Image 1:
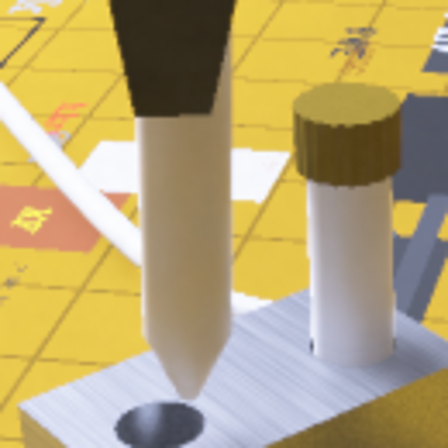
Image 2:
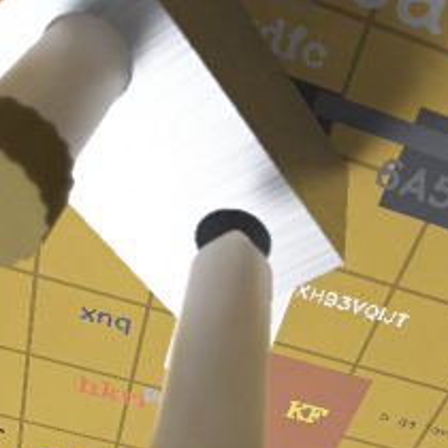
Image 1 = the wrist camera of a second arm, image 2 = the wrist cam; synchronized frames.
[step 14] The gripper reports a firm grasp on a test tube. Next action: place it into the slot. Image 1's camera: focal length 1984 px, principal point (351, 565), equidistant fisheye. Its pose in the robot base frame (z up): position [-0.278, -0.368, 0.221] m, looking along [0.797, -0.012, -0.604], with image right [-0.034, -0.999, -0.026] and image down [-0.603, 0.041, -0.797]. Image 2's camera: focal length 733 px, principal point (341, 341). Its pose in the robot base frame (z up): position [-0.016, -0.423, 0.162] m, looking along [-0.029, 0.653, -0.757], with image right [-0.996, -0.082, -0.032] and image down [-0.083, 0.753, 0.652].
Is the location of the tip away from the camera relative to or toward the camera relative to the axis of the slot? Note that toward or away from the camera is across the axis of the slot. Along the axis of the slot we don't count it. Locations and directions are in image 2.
toward

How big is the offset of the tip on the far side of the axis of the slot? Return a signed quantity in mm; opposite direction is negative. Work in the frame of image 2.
-6

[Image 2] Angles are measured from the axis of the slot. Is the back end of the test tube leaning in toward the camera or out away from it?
toward

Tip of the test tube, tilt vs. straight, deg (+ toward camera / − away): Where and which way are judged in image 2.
-4.2°

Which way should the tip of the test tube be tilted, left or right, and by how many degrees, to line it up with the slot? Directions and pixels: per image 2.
Right, 3.6 degrees

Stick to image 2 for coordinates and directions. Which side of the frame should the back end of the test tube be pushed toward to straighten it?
Left

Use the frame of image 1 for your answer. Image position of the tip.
(188, 394)

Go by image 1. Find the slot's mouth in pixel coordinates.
(160, 425)

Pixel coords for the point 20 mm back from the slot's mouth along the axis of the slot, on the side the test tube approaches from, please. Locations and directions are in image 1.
(150, 323)

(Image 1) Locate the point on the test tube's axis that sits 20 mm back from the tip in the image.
(186, 294)

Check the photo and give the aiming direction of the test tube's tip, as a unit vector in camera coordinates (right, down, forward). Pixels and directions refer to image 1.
[-0.03, 0.75, 0.66]

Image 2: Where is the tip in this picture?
(235, 238)

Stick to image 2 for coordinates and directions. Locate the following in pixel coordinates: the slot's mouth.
(232, 241)

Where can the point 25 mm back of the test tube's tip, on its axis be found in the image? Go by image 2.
(225, 317)

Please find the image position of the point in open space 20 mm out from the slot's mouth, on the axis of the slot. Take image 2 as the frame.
(216, 303)

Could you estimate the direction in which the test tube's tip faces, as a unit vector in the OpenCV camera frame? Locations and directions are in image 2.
[-0.05, -0.61, 0.79]

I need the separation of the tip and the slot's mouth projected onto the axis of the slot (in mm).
7 mm

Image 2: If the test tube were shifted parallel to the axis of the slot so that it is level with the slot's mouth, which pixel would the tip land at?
(241, 218)

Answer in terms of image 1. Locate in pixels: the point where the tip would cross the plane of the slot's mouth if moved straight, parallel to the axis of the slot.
(191, 429)

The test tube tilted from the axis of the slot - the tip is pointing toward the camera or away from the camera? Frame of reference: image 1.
away

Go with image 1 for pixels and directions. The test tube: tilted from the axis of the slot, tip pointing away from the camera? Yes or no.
yes
